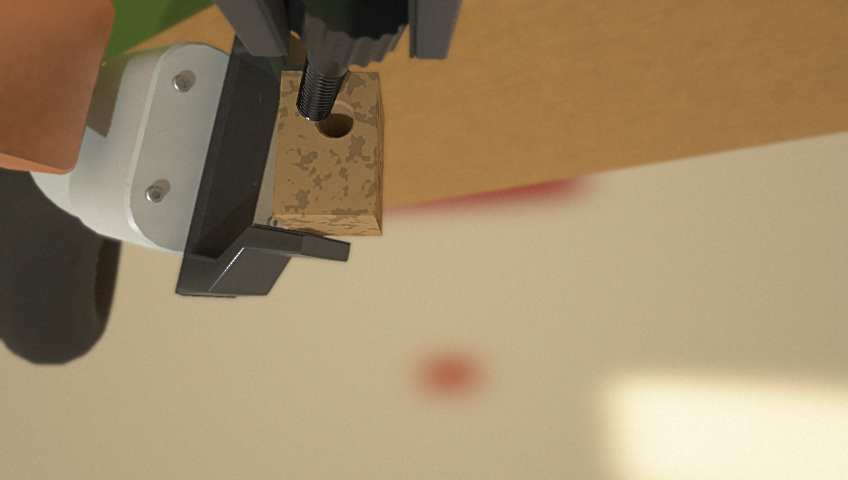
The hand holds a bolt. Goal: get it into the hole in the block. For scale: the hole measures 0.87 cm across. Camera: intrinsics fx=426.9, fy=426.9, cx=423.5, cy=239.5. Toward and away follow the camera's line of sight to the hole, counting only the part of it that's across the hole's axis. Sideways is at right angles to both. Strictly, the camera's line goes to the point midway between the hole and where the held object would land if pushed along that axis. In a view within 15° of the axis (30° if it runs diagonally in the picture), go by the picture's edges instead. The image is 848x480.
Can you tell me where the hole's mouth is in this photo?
(335, 119)

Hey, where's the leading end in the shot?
(313, 106)

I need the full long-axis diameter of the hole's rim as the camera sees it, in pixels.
36 px

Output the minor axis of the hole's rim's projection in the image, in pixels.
33 px

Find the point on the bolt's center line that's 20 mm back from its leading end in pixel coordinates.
(329, 55)

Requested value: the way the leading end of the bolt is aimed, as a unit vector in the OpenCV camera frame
[-0.38, 0.18, 0.91]

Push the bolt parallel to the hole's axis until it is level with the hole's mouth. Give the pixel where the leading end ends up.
(320, 119)

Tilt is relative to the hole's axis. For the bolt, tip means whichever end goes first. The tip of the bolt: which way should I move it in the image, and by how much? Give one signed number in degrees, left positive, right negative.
-19°

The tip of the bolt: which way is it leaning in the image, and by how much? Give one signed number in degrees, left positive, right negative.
19°

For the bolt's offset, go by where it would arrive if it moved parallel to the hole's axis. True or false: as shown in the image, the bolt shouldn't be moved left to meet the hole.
True

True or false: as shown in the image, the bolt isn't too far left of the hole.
False
